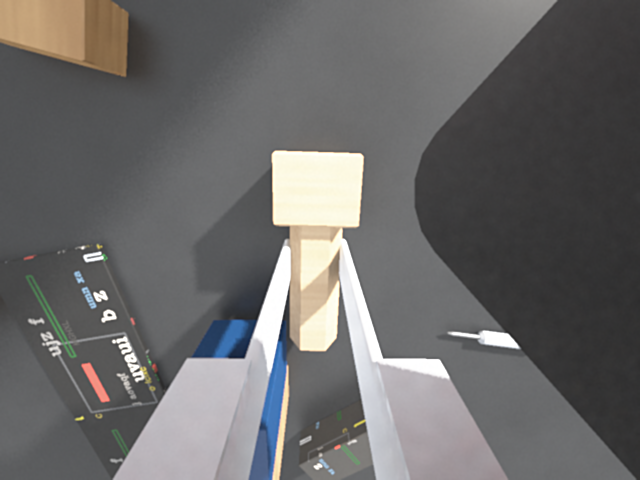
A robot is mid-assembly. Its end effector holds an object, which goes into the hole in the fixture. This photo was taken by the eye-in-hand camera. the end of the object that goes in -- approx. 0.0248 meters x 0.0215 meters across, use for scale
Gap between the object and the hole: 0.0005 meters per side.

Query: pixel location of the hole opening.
(241, 352)
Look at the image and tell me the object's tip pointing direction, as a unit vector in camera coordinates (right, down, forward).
[-0.03, 0.96, 0.29]
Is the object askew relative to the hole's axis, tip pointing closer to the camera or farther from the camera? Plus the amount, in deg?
Closer, 1°
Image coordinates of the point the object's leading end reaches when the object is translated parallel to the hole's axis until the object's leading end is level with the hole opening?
(312, 339)
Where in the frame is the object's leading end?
(312, 338)
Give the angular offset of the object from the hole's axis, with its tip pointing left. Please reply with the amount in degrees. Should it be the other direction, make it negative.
+1
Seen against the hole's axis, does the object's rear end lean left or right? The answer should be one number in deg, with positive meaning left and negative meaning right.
-1
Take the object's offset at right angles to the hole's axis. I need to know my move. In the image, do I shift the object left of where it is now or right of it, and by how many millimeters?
Left of it, 36.7 mm
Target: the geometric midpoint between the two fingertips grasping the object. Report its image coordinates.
(315, 255)
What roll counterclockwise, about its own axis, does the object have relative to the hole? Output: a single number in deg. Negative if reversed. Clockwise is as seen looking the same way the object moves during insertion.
0
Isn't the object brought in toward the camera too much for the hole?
No
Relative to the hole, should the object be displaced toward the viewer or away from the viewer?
Toward the viewer
